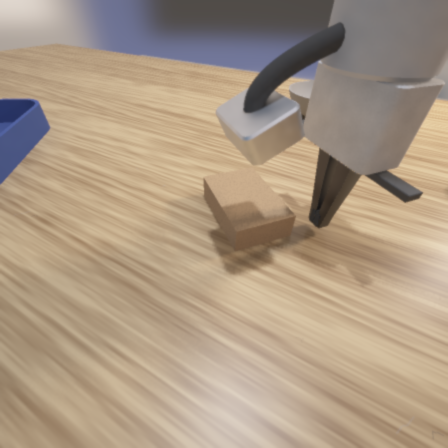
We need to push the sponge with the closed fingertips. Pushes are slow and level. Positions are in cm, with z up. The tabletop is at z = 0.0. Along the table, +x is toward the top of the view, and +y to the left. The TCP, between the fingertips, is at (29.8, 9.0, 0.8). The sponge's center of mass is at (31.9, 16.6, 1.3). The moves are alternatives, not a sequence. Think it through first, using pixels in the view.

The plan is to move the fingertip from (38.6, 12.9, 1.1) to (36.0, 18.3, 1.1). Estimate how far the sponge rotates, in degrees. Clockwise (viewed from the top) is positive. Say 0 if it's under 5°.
Center of mass: (244, 204)
Path: (269, 174) to (228, 184)
Looking along the push, its line passes 4.4 cm right of the center of mass.
Pushing on the right turns it counterclockwise.
Answer: -29

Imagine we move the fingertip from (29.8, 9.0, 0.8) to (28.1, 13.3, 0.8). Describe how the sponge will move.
Center of mass: (244, 204)
Path: (317, 221) to (279, 232)
Looking along the push, its line passes 4.7 cm left of the center of mass.
Pushing on the left turns it clockwise.
Answer: It slides, and turns clockwise by about 15° (seen from above).

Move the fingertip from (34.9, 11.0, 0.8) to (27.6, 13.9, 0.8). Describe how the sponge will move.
Center of mass: (244, 204)
Path: (289, 192) to (274, 236)
Looking along the push, its line passes 4.1 cm left of the center of mass.
Pushing on the left turns it clockwise.
Answer: It slides, and turns clockwise by about 25° (seen from above).

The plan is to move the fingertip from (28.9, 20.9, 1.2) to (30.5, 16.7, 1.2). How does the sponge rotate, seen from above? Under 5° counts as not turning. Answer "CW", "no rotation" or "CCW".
Center of mass: (244, 204)
Path: (203, 223) to (243, 213)
Looking along the push, its line passes 1.2 cm right of the center of mass.
Pushing on the right turns it counterclockwise.
Answer: CCW

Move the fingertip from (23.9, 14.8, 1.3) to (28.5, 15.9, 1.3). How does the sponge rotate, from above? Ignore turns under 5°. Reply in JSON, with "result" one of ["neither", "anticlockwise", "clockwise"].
Center of mass: (244, 204)
Path: (270, 262) to (253, 226)
Looking along the push, its line passes 0.1 cm left of the center of mass.
That leaves almost no lever to turn it.
Answer: {"result": "neither"}

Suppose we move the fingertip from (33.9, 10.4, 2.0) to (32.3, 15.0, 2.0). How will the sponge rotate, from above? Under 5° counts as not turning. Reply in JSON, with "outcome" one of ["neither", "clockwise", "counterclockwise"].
Center of mass: (244, 204)
Path: (298, 189) to (259, 197)
Looking along the push, its line passes 0.1 cm left of the center of mass.
That leaves almost no lever to turn it.
Answer: {"outcome": "neither"}

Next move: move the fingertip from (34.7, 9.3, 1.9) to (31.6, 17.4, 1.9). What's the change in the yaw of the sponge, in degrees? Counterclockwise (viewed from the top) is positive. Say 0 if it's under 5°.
Center of mass: (244, 204)
Path: (305, 186) to (237, 202)
The line of the push goes through the center of mass.
That leaves almost no lever to turn it.
Answer: 0

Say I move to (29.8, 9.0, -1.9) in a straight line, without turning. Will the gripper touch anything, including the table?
Path of the gripper's tip: (317, 221) to (311, 239)
Height above the table: 0.8 cm to -1.9 cm
After 0.9 cm, a finger hits the table at (313, 232).
Answer: Yes.
